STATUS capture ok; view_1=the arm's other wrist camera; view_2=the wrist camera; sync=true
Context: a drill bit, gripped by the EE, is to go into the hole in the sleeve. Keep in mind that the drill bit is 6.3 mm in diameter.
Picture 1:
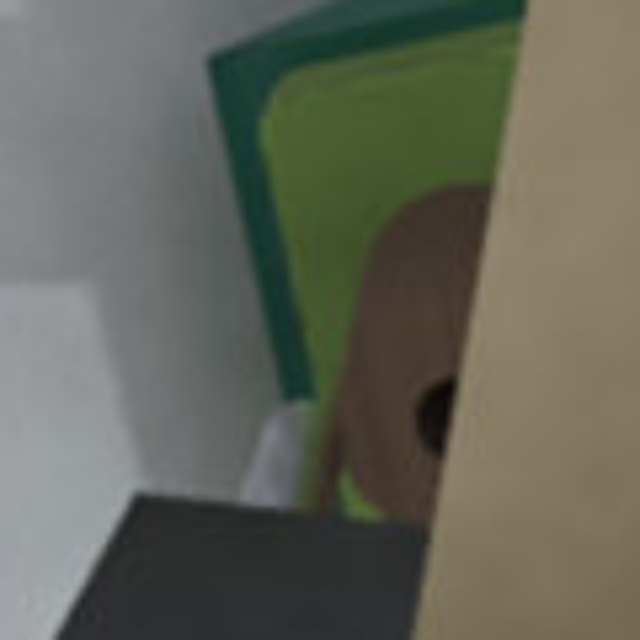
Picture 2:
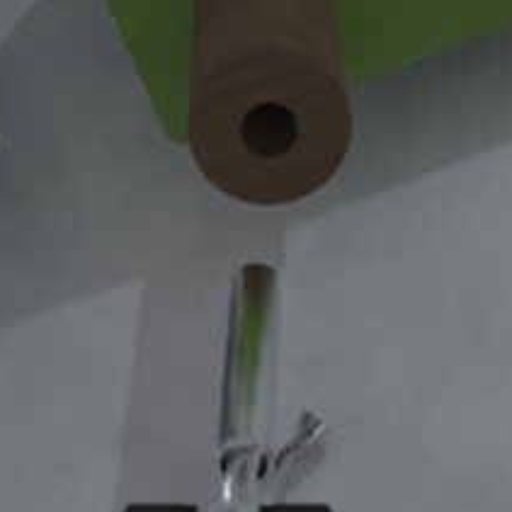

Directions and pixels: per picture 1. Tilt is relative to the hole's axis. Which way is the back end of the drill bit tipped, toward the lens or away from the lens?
Toward the lens
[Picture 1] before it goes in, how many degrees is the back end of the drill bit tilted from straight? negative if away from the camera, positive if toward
+3°
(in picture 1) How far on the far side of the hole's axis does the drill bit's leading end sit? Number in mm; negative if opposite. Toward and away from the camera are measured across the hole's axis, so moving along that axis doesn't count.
-2
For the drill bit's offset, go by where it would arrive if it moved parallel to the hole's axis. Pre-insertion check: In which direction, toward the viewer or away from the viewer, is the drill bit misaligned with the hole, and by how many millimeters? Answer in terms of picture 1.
Toward the viewer, 2 mm
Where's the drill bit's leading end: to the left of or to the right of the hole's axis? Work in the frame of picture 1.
left
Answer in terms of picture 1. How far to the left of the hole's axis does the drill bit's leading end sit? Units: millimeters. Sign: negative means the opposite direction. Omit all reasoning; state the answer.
+11
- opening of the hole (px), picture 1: [460, 419]
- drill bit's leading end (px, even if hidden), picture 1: [305, 439]
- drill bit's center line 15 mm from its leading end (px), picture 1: [291, 493]
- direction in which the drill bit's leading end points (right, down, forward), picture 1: [0.15, -0.29, 0.94]
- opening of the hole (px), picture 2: [269, 130]
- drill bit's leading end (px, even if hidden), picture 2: [256, 283]
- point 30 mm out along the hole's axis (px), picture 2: [275, 254]
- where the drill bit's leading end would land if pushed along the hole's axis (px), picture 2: [254, 213]
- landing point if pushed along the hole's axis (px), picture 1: [321, 376]
